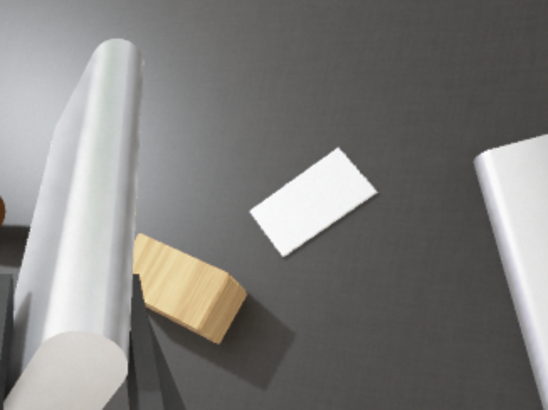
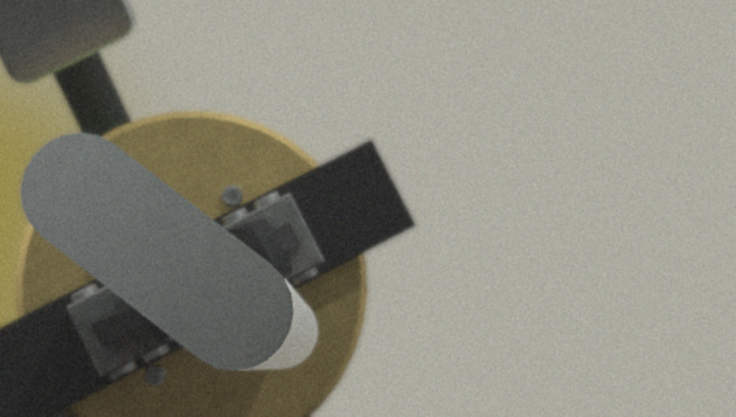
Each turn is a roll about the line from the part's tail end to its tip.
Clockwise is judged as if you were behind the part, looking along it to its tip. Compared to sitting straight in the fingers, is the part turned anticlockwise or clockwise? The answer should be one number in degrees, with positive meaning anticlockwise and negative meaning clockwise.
-25
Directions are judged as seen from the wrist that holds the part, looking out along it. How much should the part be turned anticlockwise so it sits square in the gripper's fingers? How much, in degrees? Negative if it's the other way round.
25
